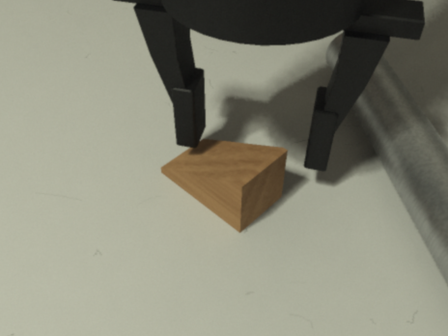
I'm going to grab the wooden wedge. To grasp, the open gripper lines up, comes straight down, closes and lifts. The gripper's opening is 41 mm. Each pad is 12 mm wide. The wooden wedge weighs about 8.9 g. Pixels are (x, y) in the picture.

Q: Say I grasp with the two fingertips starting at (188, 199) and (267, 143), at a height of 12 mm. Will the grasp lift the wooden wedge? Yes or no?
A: Yes
